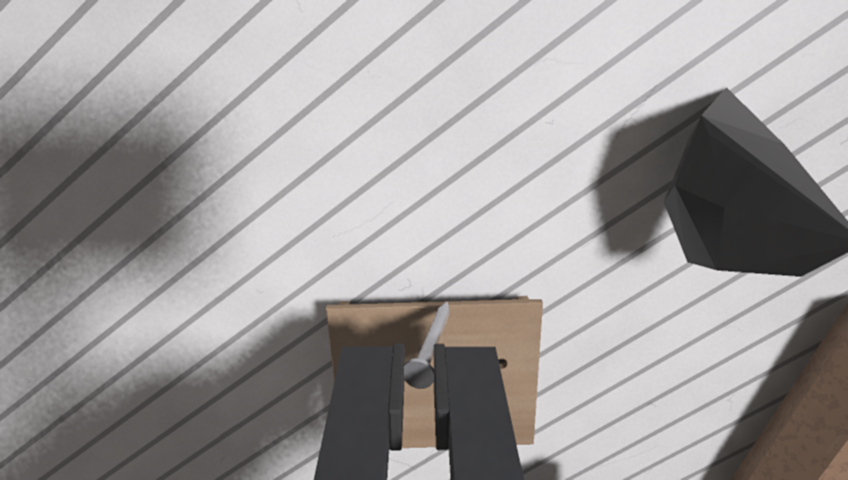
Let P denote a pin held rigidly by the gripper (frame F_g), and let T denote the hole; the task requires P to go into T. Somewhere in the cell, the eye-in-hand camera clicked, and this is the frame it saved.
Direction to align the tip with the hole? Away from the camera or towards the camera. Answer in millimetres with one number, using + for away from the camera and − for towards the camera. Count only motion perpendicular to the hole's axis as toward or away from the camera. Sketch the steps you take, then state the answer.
Tip at (447, 303), hole at (501, 363)
Gap along the axis ≈ 0.2 mm
Pushed straight in, it lands at (447, 302)
Its miss has a component of 69.2 px towards the camera
Scale that way ≈ 3.11 px/mm
Offset = 69.2 / 3.11 = 22.3 mm
=> 22.3
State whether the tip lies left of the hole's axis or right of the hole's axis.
left
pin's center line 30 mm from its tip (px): (420, 370)
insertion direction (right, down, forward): [-0.01, -0.38, 0.93]
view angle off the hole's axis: 37 degrees
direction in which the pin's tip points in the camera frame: [0.23, -0.37, 0.90]
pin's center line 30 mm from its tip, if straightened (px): (454, 372)
